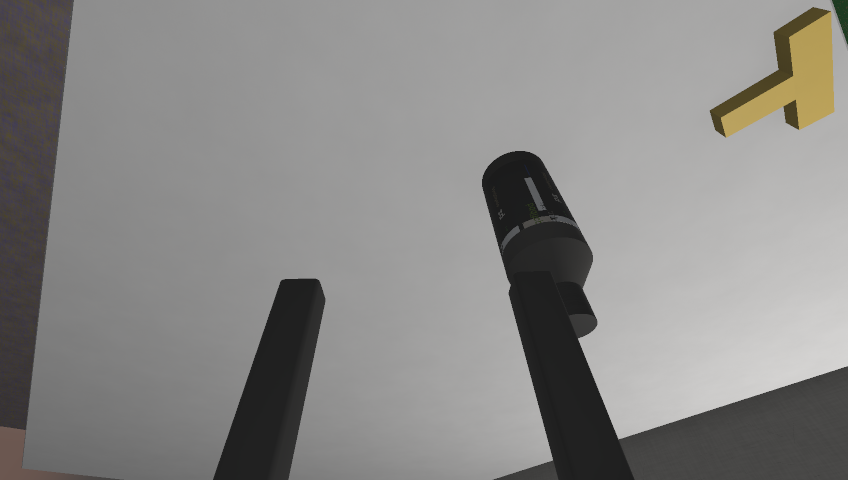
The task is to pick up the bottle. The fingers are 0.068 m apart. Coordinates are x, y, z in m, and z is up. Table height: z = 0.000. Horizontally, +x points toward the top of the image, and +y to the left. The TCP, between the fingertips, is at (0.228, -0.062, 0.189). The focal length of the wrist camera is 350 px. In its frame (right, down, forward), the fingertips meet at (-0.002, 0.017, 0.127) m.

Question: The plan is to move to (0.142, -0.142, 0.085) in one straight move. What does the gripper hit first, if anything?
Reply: The bottle

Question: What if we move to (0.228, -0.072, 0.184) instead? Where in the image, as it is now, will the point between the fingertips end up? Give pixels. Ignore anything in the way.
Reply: (441, 276)

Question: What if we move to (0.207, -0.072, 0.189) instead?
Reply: (442, 320)

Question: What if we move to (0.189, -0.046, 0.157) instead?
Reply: (383, 288)

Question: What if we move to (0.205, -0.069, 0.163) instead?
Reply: (431, 275)

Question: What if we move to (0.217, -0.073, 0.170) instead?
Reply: (440, 269)

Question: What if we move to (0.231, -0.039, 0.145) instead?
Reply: (363, 207)

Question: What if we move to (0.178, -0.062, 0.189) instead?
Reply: (418, 356)

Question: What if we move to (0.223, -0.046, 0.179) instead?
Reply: (374, 277)
